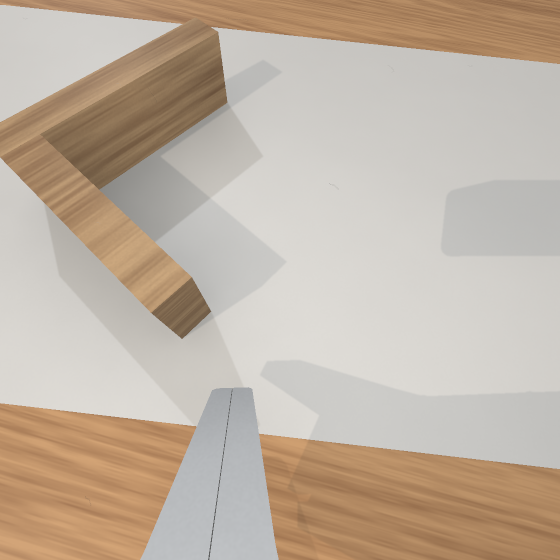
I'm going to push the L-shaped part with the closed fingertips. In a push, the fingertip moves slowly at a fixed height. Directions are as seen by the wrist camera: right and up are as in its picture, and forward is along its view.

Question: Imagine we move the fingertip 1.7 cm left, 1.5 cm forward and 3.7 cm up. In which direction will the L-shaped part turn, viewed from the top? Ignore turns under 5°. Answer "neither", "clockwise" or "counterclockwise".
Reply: neither

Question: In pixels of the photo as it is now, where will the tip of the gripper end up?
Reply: (190, 265)
